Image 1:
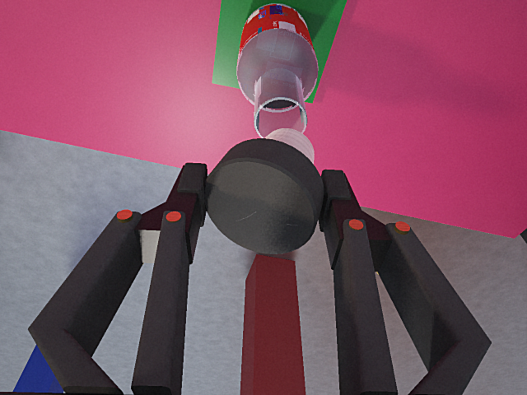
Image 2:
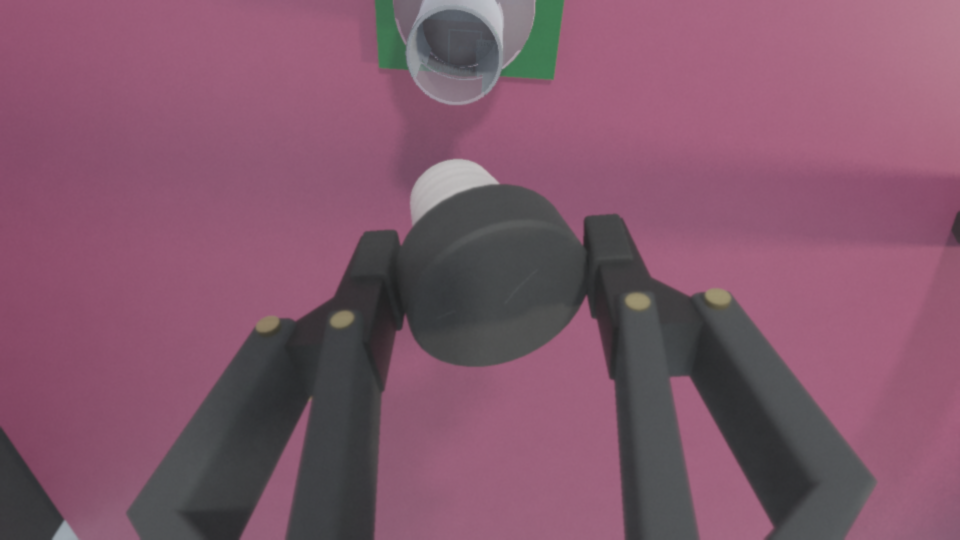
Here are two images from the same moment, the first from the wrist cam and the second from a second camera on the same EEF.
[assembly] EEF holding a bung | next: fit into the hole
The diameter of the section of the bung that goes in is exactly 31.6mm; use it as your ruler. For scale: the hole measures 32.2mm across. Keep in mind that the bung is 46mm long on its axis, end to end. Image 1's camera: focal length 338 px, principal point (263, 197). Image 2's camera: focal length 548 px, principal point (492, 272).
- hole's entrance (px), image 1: (280, 122)
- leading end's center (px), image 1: (288, 152)
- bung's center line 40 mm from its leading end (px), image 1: (261, 202)
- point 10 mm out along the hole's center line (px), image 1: (281, 130)
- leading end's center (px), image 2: (452, 198)
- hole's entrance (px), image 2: (454, 57)
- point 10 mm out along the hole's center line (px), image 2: (452, 66)
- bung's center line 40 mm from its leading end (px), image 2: (496, 286)
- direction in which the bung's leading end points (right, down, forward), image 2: [-0.31, -0.62, 0.72]
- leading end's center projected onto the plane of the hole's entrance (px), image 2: (463, 113)
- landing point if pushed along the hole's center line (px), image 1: (282, 92)

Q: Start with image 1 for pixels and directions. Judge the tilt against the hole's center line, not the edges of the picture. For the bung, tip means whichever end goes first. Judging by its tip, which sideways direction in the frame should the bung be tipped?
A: Left

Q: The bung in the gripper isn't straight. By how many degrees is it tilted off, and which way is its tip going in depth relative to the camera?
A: 7°, tip away from the camera

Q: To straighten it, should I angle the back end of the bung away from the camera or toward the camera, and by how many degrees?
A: Away from the camera, 7 degrees

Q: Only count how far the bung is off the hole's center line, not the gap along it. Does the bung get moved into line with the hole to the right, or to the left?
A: left

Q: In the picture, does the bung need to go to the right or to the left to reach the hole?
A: It needs to go to the left.

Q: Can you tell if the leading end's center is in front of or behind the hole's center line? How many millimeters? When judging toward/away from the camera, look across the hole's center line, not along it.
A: in front, 20.6 mm

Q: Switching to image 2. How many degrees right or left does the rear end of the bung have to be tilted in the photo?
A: 18° left.

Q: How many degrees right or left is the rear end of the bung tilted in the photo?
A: 18° right.
